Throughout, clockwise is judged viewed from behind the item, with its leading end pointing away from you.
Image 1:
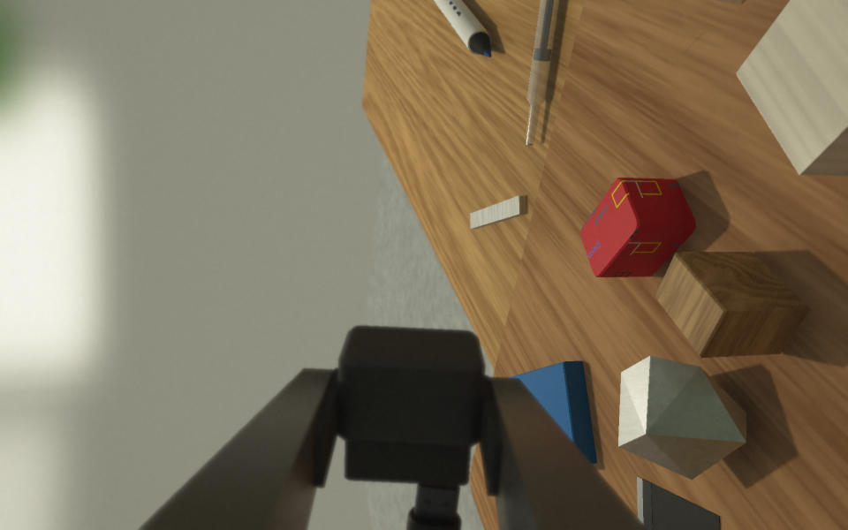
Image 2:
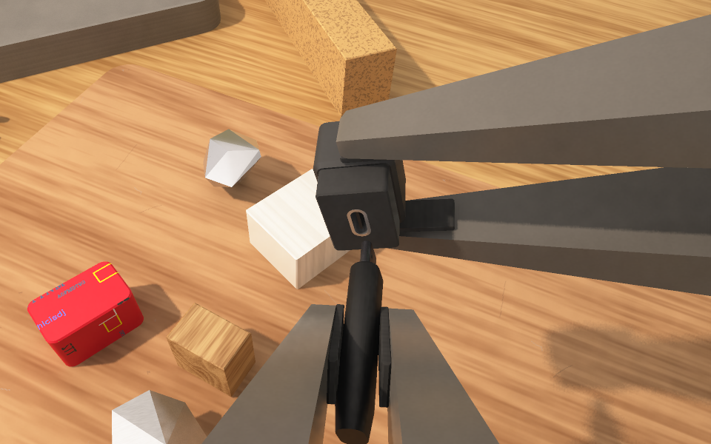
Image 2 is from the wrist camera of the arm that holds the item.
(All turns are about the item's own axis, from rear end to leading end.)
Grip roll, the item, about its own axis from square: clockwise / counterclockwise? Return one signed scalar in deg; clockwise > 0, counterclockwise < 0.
-14
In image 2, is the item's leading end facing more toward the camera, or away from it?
Away
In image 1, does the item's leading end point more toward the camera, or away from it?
Toward
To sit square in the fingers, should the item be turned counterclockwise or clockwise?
Clockwise
